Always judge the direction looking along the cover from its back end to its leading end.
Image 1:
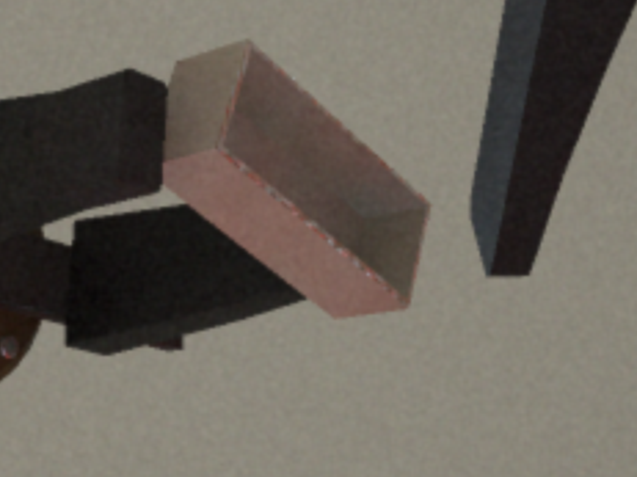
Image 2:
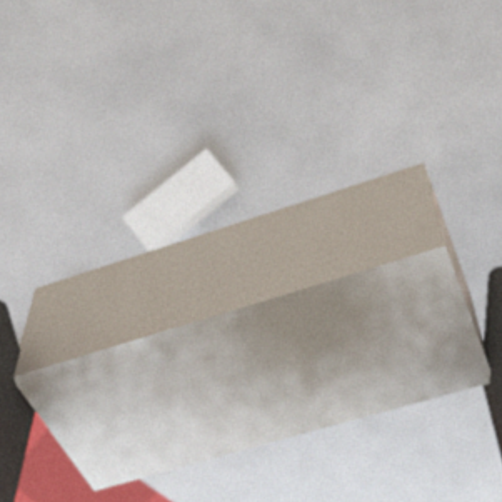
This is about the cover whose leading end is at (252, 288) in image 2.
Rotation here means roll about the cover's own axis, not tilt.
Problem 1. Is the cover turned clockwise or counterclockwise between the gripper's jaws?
Counterclockwise
